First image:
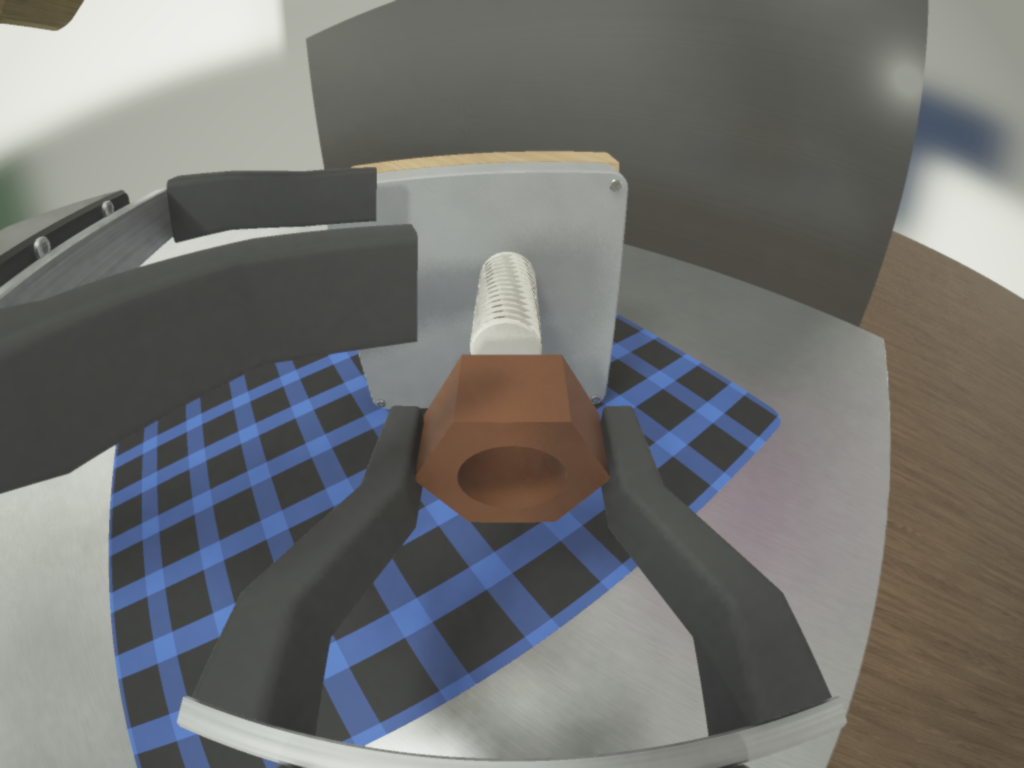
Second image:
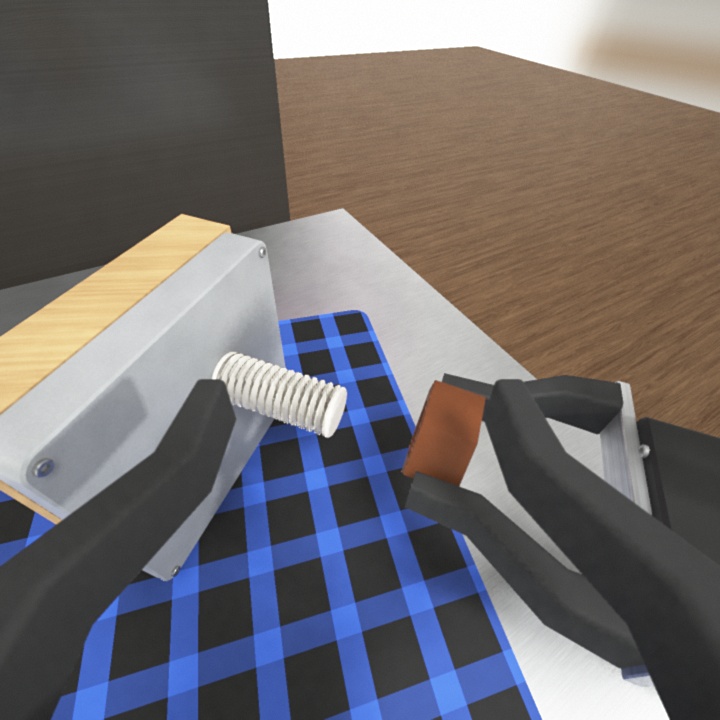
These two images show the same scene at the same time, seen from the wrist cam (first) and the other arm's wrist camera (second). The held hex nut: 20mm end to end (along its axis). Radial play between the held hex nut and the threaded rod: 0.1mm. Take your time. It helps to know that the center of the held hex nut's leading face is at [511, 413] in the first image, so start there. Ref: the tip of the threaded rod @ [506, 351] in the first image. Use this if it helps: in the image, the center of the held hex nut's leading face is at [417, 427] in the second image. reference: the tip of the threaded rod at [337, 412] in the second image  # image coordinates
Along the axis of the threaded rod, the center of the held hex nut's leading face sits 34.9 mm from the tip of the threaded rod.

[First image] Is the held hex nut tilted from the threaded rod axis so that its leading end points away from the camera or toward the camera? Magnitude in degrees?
toward, 3.3 degrees

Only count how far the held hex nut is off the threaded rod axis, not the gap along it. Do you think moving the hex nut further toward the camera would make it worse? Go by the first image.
Yes

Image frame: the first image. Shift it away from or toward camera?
Away
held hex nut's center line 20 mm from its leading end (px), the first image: [512, 478]
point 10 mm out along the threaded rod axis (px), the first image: [505, 370]
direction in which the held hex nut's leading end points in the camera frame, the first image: [0.00, -0.68, 0.73]
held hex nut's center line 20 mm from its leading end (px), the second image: [464, 445]
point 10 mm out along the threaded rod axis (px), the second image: [358, 420]
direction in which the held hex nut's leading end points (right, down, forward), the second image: [-0.93, -0.33, 0.16]
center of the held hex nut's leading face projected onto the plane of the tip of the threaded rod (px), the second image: [339, 401]
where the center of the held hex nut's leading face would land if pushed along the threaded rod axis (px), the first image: [511, 336]

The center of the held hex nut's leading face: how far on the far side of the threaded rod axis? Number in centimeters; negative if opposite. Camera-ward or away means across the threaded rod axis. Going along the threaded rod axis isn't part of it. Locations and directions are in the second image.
-0.37

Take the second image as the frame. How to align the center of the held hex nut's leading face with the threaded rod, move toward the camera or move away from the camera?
away
